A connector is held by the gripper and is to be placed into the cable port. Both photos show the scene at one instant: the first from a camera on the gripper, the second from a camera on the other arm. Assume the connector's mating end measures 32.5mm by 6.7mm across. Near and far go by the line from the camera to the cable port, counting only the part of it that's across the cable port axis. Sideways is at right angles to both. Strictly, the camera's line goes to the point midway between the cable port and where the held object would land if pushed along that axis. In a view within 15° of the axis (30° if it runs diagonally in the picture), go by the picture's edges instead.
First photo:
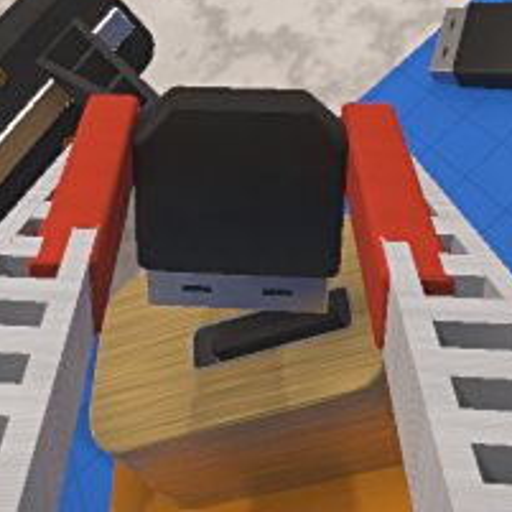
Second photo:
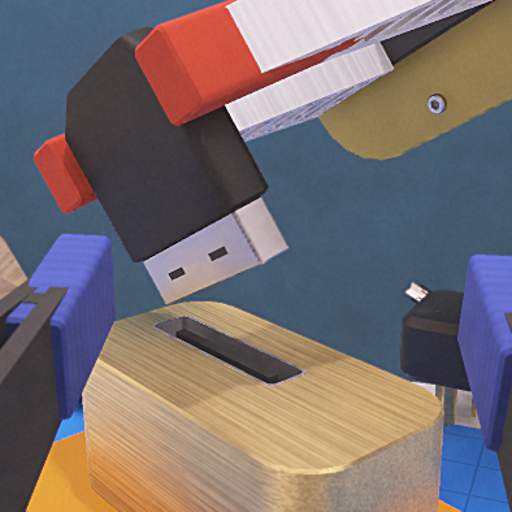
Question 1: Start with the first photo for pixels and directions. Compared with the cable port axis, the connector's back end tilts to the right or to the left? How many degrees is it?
right, 30°
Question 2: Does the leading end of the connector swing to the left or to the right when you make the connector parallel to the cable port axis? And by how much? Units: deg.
right, 30°
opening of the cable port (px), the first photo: (269,328)
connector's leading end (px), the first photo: (237,294)
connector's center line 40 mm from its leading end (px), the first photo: (239,107)
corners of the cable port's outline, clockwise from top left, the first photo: (194,330), (346,285), (352,325), (193,370)
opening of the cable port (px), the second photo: (223,347)
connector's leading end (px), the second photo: (223,278)
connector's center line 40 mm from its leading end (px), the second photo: (110,71)
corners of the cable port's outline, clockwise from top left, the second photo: (152,325), (184,315), (305,372), (271,385)
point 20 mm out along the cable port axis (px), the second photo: (221,238)
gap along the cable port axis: 12.8 mm
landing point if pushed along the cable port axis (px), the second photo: (224,347)
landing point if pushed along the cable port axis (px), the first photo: (268,328)
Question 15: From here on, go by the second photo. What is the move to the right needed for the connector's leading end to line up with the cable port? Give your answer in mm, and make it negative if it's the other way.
-0.2
